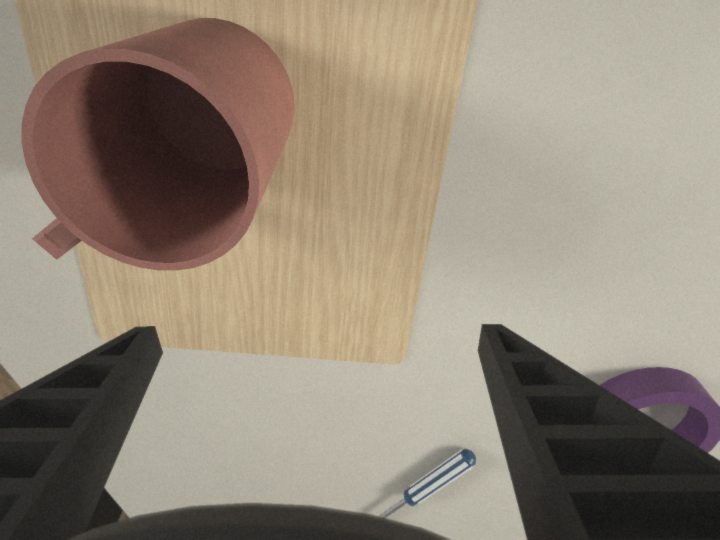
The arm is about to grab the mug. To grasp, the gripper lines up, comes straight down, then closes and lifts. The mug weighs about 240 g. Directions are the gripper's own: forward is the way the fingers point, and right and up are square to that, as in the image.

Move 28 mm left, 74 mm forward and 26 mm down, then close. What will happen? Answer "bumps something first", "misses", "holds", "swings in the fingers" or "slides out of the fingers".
bumps something first

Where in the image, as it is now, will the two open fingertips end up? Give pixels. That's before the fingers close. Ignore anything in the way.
(171, 266) and (357, 264)

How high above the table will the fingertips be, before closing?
101 mm
